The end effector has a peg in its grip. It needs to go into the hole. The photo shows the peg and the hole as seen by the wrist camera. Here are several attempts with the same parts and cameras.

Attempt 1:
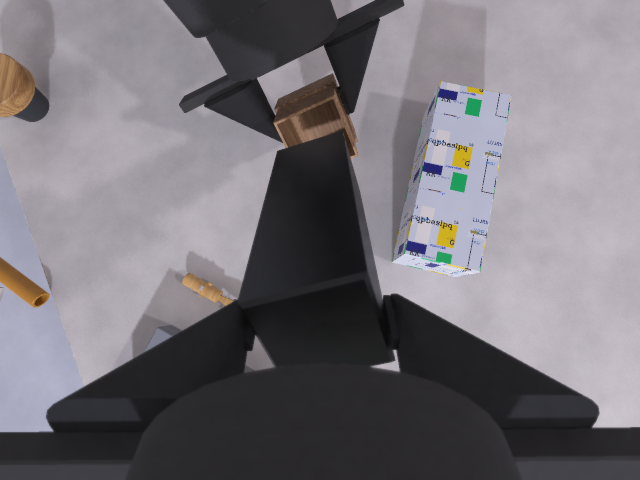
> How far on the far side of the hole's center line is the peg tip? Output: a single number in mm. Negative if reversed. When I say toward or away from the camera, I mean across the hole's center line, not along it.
+5.9

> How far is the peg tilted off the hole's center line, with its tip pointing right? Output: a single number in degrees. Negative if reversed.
0
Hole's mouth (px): [317, 139]

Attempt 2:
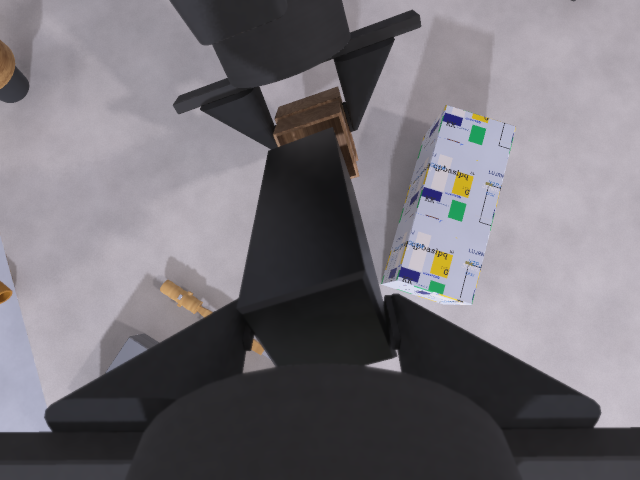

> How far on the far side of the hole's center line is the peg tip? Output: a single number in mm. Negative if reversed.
+0.8

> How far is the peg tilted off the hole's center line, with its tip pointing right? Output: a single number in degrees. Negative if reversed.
-2
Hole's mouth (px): [317, 156]

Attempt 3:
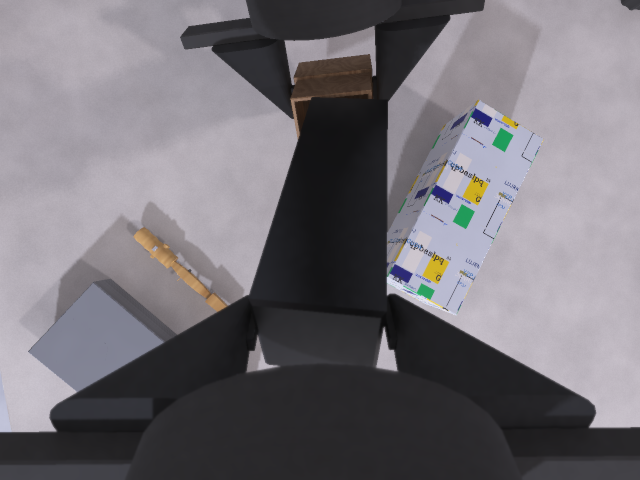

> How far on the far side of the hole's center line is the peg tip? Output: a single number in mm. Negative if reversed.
-2.2

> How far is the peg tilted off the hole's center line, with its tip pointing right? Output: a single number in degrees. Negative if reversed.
+4
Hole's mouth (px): [334, 133]

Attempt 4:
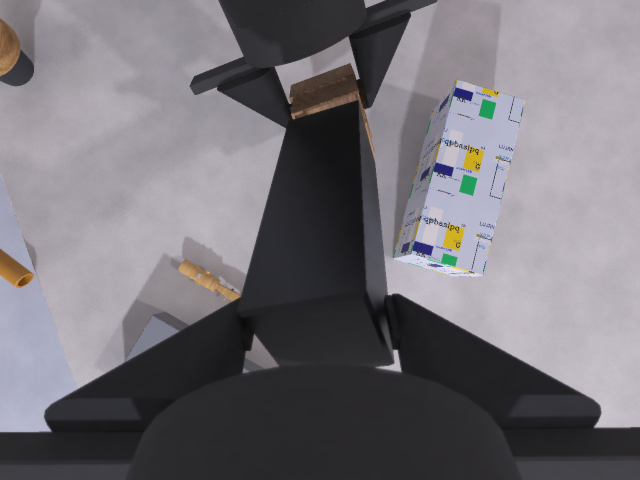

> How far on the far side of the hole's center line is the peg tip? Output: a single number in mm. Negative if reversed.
-6.7

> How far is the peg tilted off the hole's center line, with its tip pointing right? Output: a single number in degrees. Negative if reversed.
+6
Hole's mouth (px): [334, 134]

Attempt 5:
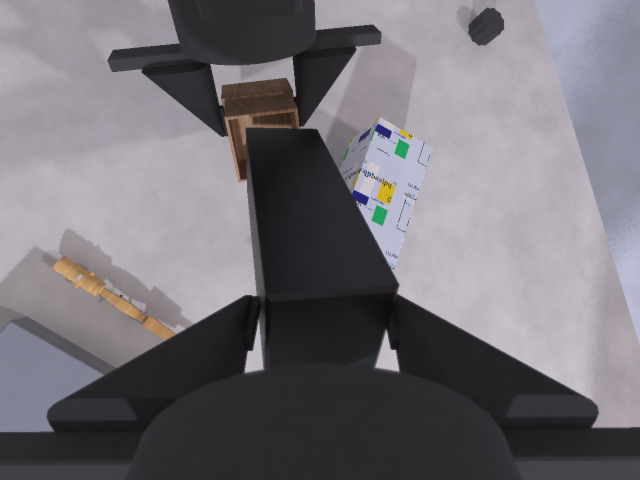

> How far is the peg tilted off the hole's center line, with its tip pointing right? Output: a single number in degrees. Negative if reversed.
0
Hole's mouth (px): [266, 147]

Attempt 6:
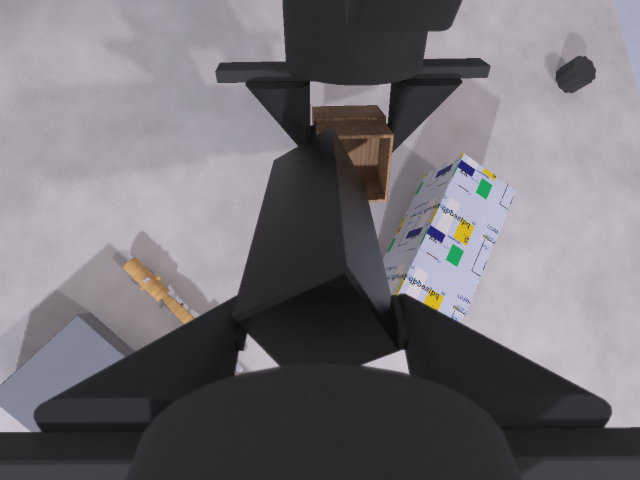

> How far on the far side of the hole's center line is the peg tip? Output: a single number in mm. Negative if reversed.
-5.5

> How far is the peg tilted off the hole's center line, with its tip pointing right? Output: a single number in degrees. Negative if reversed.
+3
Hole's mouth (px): [355, 171]

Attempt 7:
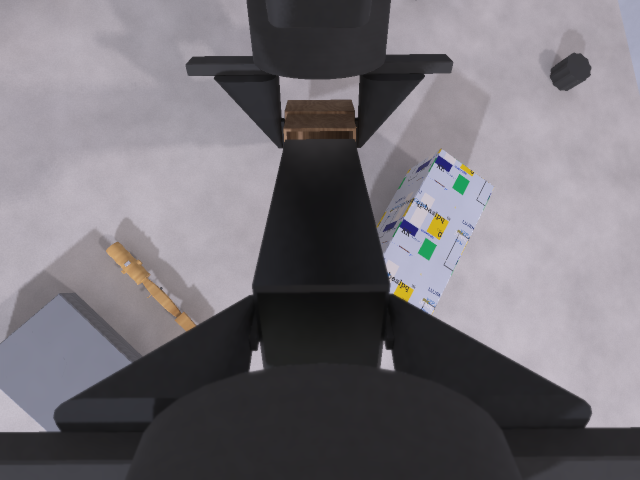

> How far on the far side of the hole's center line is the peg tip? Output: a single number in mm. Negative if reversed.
0.0

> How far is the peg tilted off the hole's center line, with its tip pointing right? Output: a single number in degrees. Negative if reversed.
0
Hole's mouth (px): [320, 162]
